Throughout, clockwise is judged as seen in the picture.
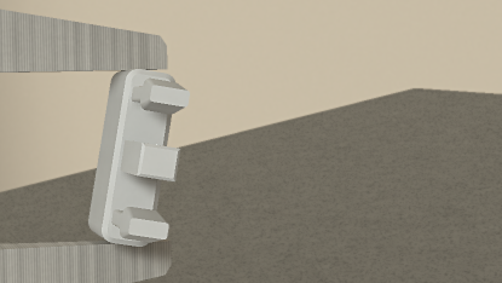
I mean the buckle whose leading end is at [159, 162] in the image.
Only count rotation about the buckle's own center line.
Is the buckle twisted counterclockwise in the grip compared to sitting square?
no
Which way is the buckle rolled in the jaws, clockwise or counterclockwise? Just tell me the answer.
clockwise
